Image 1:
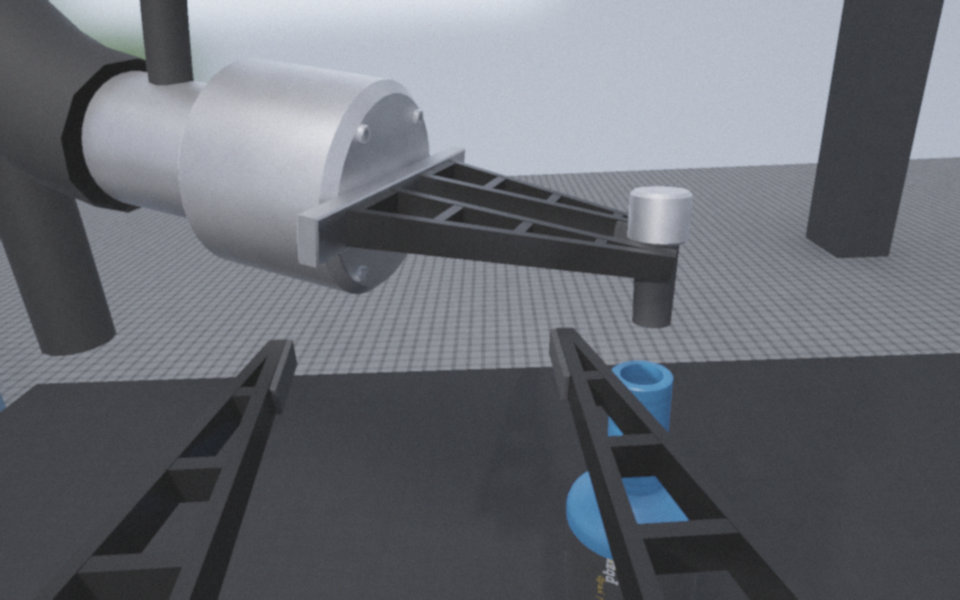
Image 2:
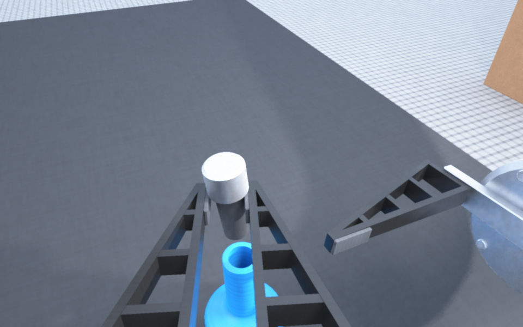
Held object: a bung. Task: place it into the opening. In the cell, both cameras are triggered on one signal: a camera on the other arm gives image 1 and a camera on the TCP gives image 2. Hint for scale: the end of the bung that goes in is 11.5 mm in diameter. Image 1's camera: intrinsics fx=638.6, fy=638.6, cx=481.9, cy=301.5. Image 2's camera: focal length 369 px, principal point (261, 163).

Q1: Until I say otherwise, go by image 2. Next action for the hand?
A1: Tilt the bung's top 5.4 degrees right, pivoting on its tip. Shift the bung 1.6 mm right and 1.7 mm toward the camera. Then guide it straight in.
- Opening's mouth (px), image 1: (641, 374)
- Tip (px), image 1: (651, 321)
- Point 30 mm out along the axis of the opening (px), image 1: (647, 278)
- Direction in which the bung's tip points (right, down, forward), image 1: [0.01, 0.95, 0.31]
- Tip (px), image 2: (236, 230)
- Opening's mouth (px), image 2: (241, 256)
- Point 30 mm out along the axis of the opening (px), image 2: (239, 210)
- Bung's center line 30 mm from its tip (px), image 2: (225, 178)
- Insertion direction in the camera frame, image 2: [0.00, 0.78, 0.63]
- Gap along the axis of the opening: 16.4 mm
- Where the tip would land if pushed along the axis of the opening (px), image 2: (237, 254)
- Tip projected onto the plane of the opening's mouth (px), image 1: (648, 372)

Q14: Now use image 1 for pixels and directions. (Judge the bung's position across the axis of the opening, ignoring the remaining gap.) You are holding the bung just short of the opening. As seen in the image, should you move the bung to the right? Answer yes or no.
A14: No

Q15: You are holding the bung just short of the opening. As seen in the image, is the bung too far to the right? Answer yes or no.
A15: Yes
